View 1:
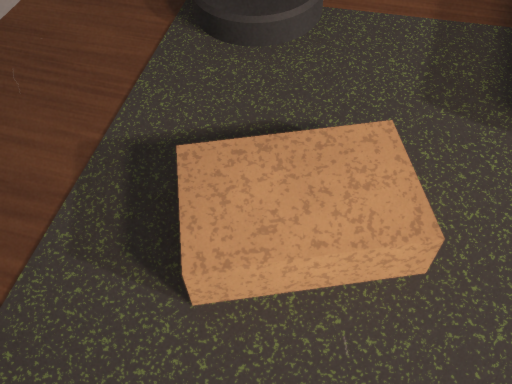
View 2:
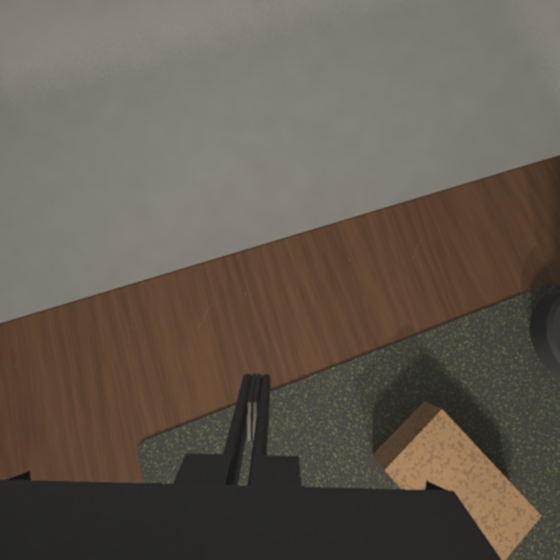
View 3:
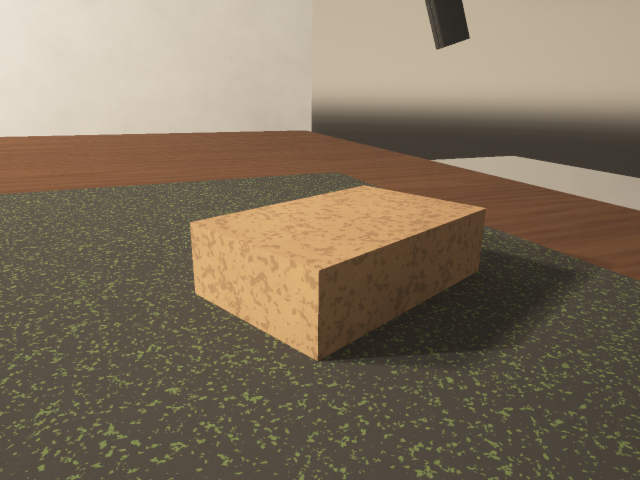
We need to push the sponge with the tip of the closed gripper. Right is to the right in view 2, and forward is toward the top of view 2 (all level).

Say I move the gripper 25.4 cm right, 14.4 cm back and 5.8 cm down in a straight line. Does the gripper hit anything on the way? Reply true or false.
false
